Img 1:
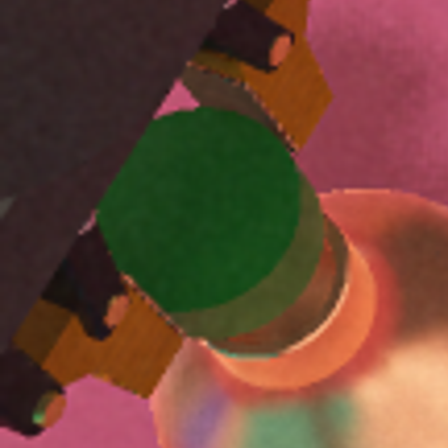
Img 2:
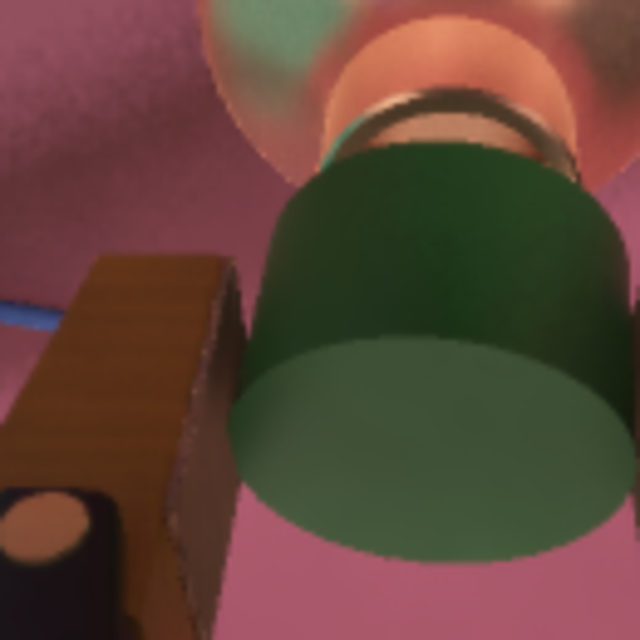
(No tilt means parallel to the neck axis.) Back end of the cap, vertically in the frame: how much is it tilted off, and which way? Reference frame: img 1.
7°, down
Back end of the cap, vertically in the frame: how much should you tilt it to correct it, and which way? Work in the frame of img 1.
7°, up
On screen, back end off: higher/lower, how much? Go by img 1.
Lower, 7°
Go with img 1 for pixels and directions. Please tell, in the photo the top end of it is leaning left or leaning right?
right
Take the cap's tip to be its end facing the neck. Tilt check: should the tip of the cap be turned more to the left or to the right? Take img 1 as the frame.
right
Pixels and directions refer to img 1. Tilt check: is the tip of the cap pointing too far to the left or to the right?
left
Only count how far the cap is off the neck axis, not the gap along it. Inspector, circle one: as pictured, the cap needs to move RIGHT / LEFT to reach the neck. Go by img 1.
Right
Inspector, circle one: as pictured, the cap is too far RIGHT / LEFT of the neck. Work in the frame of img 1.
Left
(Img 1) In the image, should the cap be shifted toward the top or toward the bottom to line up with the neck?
Toward the bottom
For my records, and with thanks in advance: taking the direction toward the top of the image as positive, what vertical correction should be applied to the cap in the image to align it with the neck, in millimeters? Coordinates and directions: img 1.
-1 mm
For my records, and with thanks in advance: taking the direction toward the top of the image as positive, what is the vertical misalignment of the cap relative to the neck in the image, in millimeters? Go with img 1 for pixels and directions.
+1 mm
